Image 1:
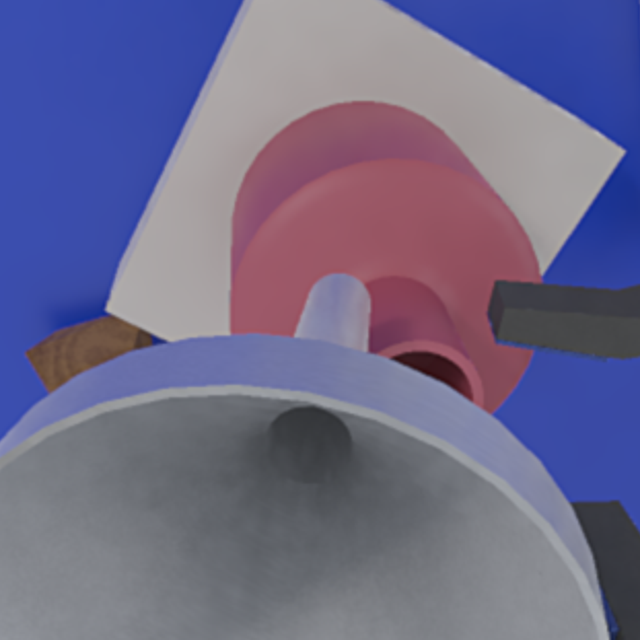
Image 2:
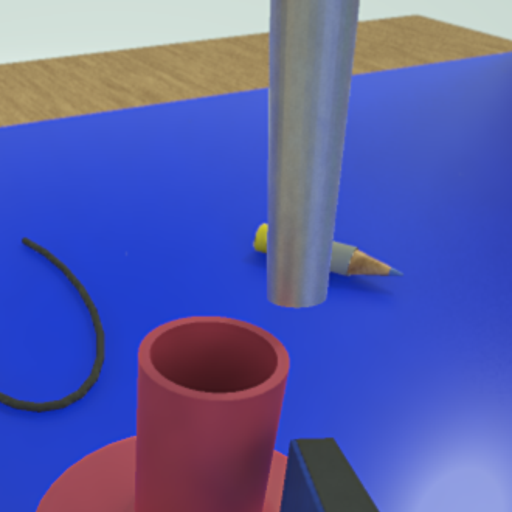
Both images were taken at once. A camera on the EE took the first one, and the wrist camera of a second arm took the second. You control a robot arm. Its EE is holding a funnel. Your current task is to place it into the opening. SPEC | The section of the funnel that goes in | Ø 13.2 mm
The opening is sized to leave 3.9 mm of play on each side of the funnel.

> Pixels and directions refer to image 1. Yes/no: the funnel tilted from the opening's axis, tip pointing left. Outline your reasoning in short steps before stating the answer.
Tip at [339, 303]
50 mm back along its center line: [308, 446]
If it were straight, that would be at [369, 433]
The difference has a component of 62.9 px left
At about 7.7 px/mm, that's 62.9 / 7.7 = 8.2 mm
Its back end leans asin(8.2 / 50) = 9° that way, so its tip points right
=> No
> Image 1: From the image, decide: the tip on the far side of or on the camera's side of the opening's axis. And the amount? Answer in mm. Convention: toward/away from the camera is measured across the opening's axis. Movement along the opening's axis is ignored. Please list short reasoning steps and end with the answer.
Image 1: tip at [339, 303], opening at [414, 405]
Image 2: tip at [296, 296], opening at [213, 355]
Let g be the gap along the axis, d the offset away from image 1's camera, and s the offset to the right in image 1
s ≈ -7.6 mm
In image 1 it looks -20.5 mm out along the axis: 0.44 g + 0.9 d + 0.04 s = -20.5
In image 2 it looks 11.8 mm out along the axis: 0.84 g - 0.33 d - 0.44 s = 11.8
Solving: g = 1.0 mm, d = -23.0 mm
=> Camera's side, 23.0 mm
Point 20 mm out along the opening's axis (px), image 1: [431, 456]
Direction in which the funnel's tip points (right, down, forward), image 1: [0.13, -0.54, 0.83]
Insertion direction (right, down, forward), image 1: [-0.02, -0.50, 0.86]
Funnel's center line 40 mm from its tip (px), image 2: [311, 47]
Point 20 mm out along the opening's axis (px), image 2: [225, 241]
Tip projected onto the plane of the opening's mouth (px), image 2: [295, 301]
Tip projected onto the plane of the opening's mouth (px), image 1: [338, 301]
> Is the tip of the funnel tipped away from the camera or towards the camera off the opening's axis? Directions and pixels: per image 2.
Towards
